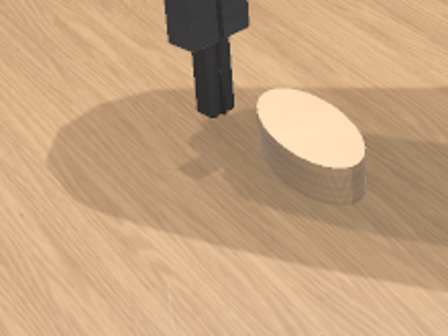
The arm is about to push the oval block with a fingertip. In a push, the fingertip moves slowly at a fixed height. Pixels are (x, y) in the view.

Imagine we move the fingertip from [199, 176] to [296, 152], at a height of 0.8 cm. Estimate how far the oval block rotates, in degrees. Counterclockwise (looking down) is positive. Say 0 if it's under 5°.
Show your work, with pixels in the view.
In the view, it goes mostly right.
The center of mass is at [310, 144].
The push's line passes through the center of mass.
Pushing right, through the center of mass, slides it with almost no turn.
Answer: 0
